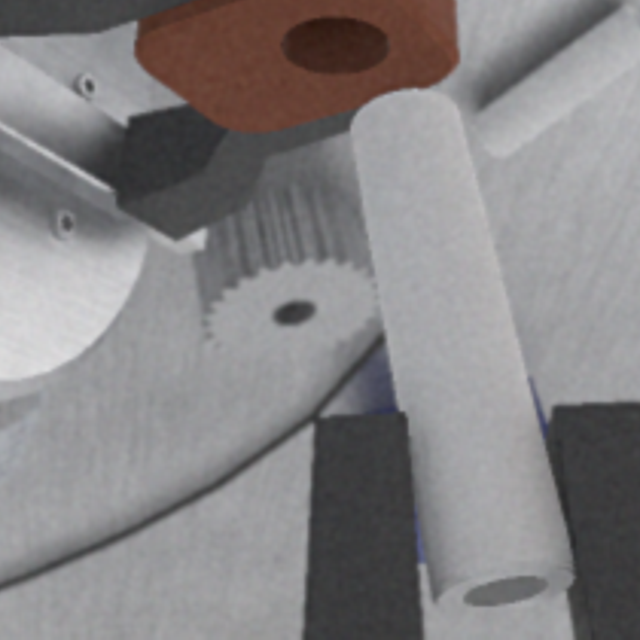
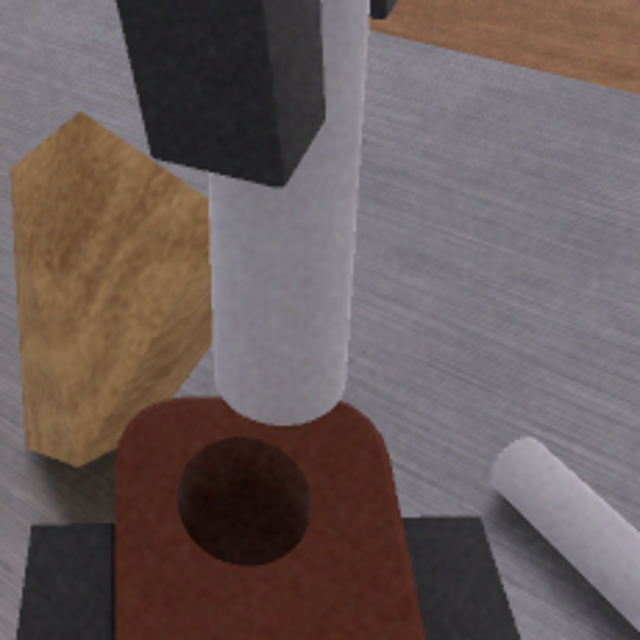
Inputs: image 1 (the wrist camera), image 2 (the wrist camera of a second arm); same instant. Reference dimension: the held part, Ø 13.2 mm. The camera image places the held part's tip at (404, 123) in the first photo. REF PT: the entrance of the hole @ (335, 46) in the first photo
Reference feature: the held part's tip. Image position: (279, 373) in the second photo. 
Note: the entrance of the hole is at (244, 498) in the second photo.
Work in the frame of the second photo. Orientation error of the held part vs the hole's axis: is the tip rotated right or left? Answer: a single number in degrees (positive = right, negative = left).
+5

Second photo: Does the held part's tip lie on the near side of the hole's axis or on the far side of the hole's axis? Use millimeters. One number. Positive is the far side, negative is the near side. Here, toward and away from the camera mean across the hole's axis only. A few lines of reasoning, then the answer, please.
The second photo: tip at (279, 373), hole at (244, 498)
The first photo: tip at (404, 123), hole at (335, 46)
Let g be the gap along the axis, d the offset away from the second photo's camera, and s the offset to the right in the second photo
s ≈ 2.0 mm
In the second photo it looks 12.3 mm out along the axis: 0.44 g + 0.9 d - 0.02 s = 12.3
In the first photo it looks 9.0 mm out along the axis: 0.85 g - 0.17 d + 0.5 s = 9.0
Solving: g = 11.1 mm, d = 8.3 mm
So: +8.3

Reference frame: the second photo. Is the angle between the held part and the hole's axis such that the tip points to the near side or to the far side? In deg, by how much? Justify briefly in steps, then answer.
If it were straight, the held part would be seen about 33° from end-on
It's seen about 43° from end-on
Its back end leans 43 - 33 = 10° to the far side, so its tip points to the near side
So: near side, 10 degrees
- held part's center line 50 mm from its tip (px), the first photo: (502, 575)
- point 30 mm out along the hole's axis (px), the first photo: (332, 277)
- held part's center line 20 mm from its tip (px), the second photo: (282, 218)
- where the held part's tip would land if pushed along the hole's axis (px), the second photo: (271, 430)
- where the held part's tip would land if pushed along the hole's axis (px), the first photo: (402, 44)

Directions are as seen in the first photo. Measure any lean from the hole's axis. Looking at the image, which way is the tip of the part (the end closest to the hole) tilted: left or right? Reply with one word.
left

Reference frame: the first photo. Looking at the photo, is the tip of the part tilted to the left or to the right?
To the left.
